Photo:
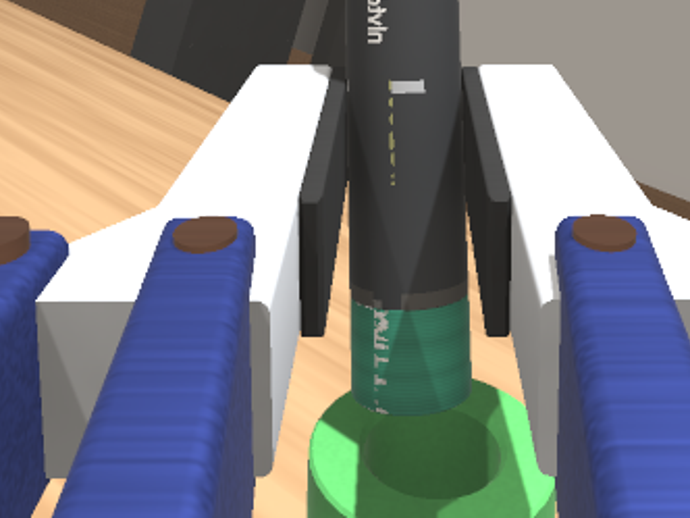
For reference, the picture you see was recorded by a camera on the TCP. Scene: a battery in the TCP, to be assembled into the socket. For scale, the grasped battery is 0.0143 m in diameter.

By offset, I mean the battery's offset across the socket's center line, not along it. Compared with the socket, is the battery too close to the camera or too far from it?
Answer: Too far
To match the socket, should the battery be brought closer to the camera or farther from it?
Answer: Closer
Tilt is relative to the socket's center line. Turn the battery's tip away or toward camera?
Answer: away
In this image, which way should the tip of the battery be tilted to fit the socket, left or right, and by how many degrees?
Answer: Left, 4 degrees
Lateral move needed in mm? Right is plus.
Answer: 2.7 mm
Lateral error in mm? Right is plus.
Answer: -2.7 mm
